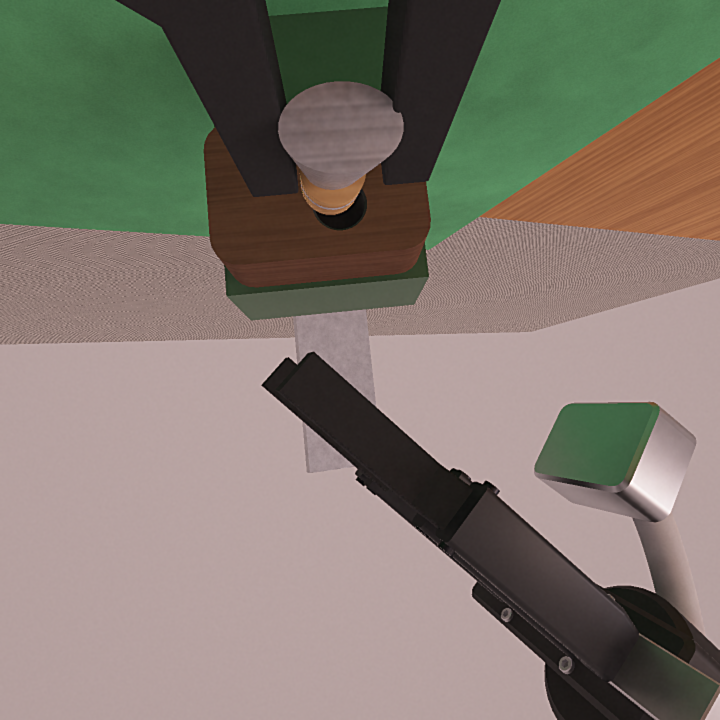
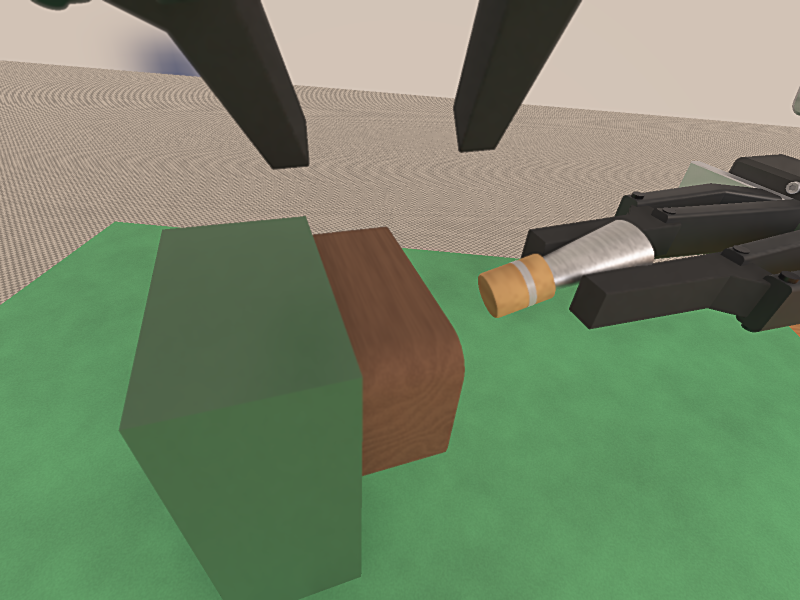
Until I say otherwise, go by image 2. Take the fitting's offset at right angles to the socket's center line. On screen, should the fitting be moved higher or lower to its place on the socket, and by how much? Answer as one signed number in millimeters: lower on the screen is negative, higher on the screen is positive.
-5.7 mm
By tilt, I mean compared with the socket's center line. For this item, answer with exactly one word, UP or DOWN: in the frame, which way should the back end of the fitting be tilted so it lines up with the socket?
DOWN
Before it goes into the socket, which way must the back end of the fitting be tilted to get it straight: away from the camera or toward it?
The back end must be tilted 13.8° away from the camera.
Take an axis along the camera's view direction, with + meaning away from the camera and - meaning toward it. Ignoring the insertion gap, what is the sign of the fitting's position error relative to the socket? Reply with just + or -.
-
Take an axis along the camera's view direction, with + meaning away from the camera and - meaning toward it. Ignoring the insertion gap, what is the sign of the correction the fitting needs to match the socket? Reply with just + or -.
+
